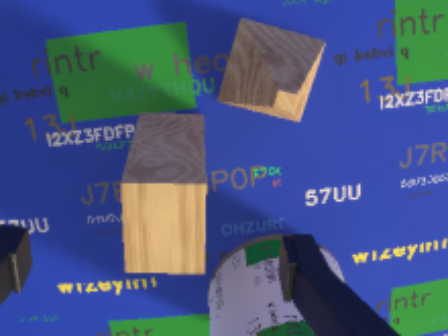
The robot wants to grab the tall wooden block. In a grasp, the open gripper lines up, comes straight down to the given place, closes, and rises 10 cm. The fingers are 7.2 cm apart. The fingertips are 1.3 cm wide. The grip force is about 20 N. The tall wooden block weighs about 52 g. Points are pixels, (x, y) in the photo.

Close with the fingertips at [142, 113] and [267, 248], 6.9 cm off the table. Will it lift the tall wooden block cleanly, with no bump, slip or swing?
No.
